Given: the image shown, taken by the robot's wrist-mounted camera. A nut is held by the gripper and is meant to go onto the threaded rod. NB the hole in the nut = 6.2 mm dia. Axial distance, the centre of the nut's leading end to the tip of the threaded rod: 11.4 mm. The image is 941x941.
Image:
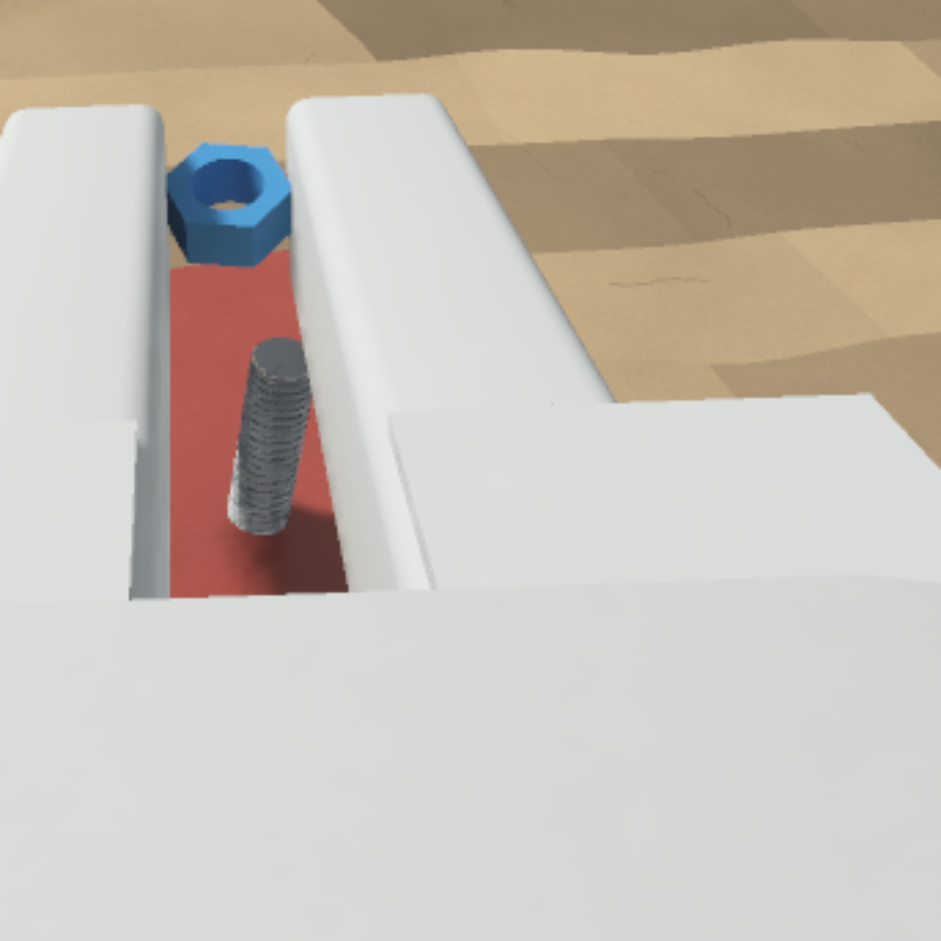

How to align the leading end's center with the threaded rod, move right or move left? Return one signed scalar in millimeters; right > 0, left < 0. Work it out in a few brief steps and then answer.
Leading end at (229, 227), threaded rod at (285, 356)
Gap along the axis ≈ 11.4 mm
Pushed straight on, it lands at (214, 332)
Its miss has a component of 73.8 px left
Scale that way ≈ 11.39 px/mm
Offset = 73.8 / 11.39 = 6.5 mm
Final answer: 6.5
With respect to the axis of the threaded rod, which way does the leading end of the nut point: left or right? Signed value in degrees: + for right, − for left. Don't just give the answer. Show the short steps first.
Leading end at (229, 227)
10 mm back along its center line: (225, 140)
If it were straight, that would be at (243, 128)
The difference has a component of 15.2 px left
At about 12.28 px/mm, that's 15.2 / 12.28 = 1.2 mm
Its back end leans asin(1.2 / 10) = 7° that way, so its leading end points right
Final answer: 7
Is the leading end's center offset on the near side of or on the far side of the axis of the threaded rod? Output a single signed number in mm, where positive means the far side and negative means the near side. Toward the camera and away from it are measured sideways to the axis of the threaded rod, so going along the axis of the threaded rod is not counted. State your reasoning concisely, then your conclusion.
Leading end at (229, 227), threaded rod at (285, 356)
Gap along the axis ≈ 11.4 mm
Pushed straight on, it lands at (214, 332)
Its miss has a component of 13.0 px to the far side
Scale that way ≈ 7.08 px/mm
Offset = 13.0 / 7.08 = 1.8 mm
Final answer: 1.8
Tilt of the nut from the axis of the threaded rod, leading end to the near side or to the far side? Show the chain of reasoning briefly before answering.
Leading end at (229, 227)
10 mm back along its center line: (225, 140)
If it were straight, that would be at (243, 128)
The difference has a component of 11.8 px to the near side
At about 6.52 px/mm, that's 11.8 / 6.52 = 1.8 mm
Its back end leans asin(1.8 / 10) = 10° that way, so its leading end points to the far side
Final answer: Far side
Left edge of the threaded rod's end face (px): (252, 351)
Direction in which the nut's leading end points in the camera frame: [0.05, 0.72, 0.70]
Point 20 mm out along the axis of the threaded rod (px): (317, 166)
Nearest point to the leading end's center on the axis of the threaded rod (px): (303, 251)
